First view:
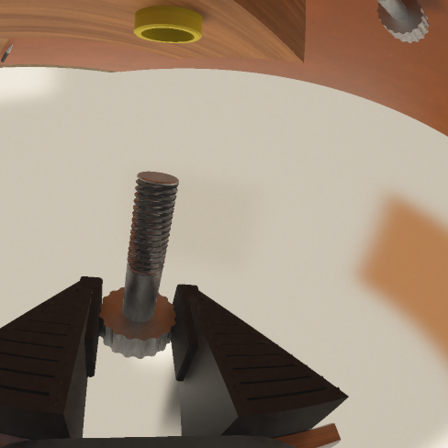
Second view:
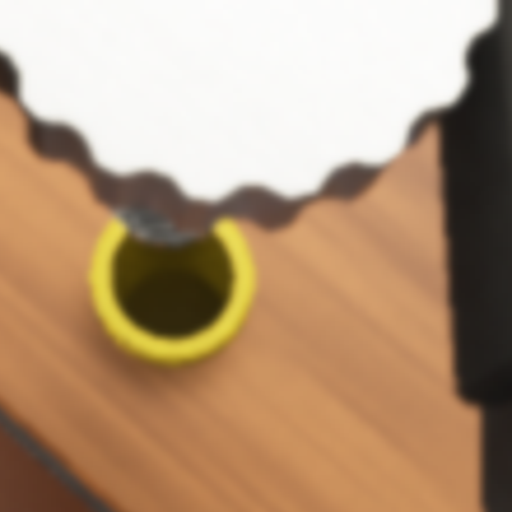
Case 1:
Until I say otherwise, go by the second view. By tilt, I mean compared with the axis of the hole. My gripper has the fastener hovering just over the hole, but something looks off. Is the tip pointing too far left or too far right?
Too far left.
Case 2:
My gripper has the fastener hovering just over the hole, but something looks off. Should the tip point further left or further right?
Further right.
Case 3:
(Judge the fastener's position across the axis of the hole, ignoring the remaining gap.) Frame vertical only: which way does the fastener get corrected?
Toward the bottom
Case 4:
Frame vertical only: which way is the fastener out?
Toward the top
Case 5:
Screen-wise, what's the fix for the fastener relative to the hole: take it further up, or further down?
Take it further down on the screen.
